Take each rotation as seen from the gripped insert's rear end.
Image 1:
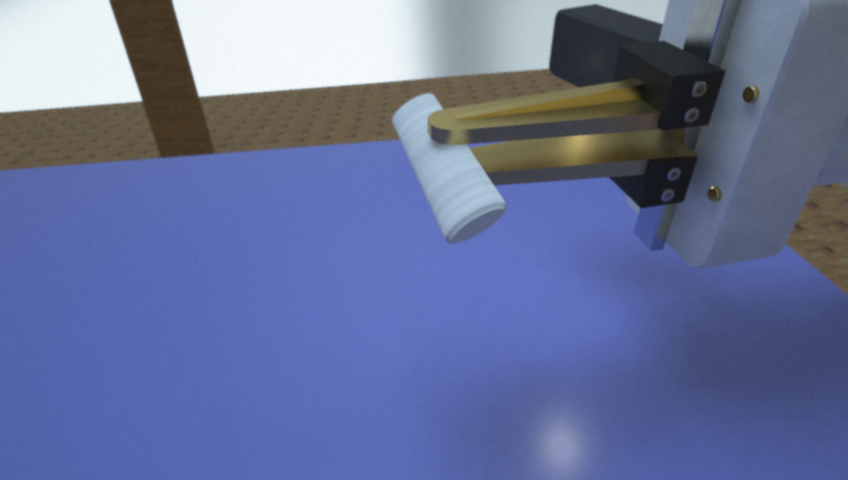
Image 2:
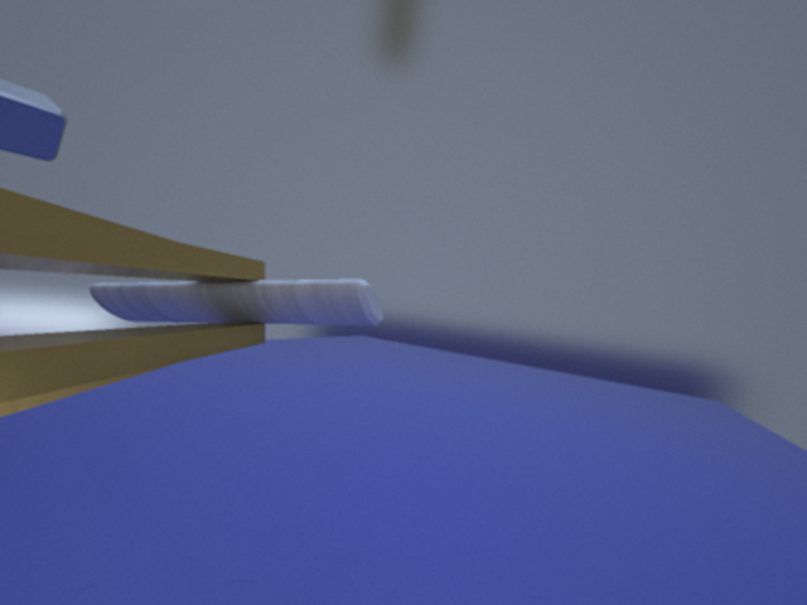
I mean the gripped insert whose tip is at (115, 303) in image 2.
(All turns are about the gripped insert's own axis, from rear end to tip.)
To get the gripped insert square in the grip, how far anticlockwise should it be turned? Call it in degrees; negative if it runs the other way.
29.5
